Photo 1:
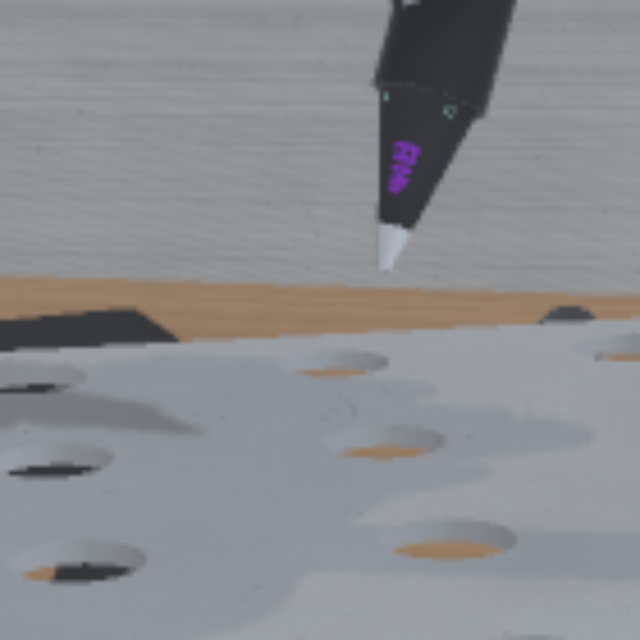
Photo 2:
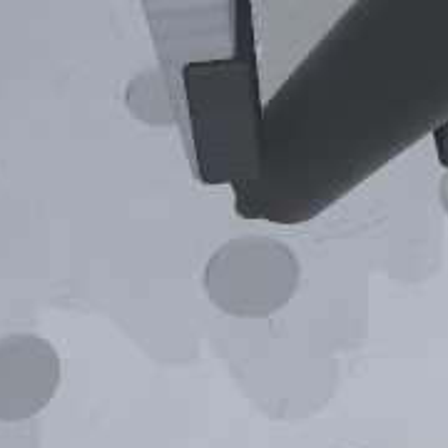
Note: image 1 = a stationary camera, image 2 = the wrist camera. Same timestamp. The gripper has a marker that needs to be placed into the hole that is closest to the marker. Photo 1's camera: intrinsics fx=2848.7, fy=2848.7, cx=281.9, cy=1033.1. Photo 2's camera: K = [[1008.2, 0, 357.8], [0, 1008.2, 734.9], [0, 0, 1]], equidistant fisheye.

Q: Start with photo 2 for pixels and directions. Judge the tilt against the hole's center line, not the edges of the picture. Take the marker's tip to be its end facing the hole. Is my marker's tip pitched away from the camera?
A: Yes.

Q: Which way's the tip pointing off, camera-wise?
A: Away from the camera.

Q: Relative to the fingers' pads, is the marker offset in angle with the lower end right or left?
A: left

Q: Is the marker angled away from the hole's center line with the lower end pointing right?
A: no

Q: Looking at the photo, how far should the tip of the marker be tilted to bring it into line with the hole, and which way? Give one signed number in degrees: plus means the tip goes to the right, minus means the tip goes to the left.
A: 18°
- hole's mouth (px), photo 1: (384, 441)
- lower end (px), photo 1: (383, 270)
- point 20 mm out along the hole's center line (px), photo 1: (384, 267)
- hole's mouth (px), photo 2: (251, 275)
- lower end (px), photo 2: (239, 214)
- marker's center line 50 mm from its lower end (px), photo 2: (391, 71)
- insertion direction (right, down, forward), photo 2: [-0.02, -0.02, 1.00]
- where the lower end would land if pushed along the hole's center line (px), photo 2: (251, 275)
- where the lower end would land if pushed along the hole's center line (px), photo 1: (384, 441)

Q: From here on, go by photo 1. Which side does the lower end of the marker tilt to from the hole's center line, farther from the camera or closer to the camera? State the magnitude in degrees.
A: closer, 18 degrees

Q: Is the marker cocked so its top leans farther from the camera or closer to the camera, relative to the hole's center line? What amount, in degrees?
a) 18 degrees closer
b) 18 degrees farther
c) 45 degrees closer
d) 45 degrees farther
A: b
